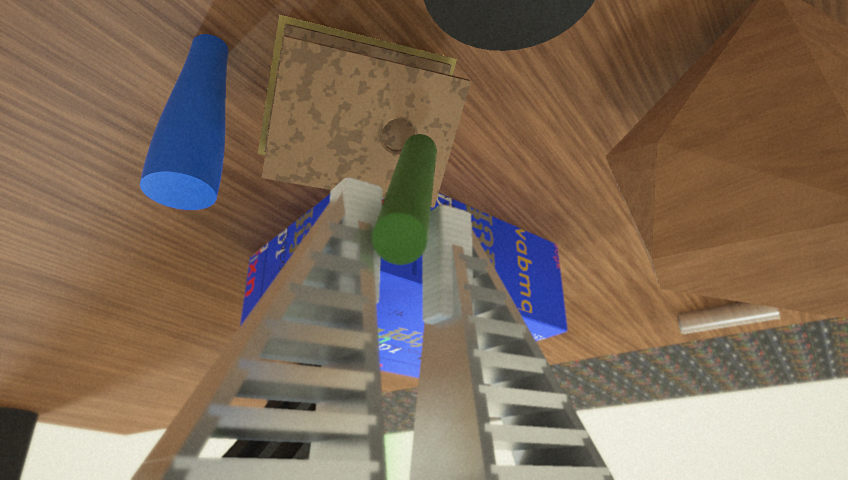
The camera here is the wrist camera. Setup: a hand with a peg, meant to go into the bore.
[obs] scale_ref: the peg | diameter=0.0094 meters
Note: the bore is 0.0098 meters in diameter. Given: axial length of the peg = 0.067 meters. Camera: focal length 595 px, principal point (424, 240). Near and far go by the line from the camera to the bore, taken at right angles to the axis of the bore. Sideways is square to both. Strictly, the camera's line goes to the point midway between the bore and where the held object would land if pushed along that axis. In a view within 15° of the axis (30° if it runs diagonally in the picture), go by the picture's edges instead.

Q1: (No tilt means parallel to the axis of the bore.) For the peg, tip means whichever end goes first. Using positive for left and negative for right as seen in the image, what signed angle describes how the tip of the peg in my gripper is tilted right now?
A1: -9°

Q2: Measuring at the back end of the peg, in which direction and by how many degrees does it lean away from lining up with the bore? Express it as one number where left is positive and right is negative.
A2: +9°

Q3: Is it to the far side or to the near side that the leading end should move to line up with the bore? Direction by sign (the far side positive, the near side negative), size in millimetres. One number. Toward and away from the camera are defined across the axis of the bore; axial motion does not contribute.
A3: -3.4

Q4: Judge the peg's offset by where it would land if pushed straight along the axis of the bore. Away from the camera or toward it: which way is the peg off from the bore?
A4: away

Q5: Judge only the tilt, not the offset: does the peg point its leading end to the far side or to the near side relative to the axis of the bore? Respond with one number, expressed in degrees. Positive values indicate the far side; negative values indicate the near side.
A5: 12
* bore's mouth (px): (399, 135)
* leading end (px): (419, 151)
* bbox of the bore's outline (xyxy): [382, 119, 415, 152]
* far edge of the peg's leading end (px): (427, 166)
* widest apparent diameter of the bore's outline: 34 px
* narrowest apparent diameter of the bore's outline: 33 px
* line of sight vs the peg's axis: 13°
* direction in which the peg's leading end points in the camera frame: [0.04, -0.36, 0.93]
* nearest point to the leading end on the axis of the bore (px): (404, 146)
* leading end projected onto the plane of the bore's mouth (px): (413, 140)
